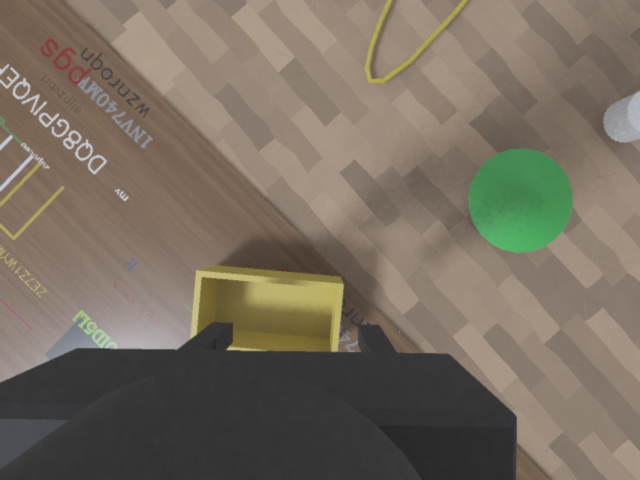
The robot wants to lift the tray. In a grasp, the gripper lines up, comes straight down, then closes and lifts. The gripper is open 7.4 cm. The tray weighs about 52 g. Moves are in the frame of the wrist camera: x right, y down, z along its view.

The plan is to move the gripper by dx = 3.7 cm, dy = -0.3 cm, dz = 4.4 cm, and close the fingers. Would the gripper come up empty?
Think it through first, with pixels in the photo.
Open fingertips: (300, 308) and (399, 310)
Their height above the table: 2.1 cm
Way in: clear.
The fingers overlap it by 1.7 cm from their tips.
Width at the pads: 0.4 cm
Once gripped, the pads press on it head-on.
Weight: about 52 g
Center of mass: (272, 308), 4.9 cm horizontally from the middle of where it's gripped
The pads can hold that.
Answer: No

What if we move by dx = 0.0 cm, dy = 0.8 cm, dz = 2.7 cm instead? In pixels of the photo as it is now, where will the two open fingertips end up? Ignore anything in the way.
(245, 331) and (352, 332)
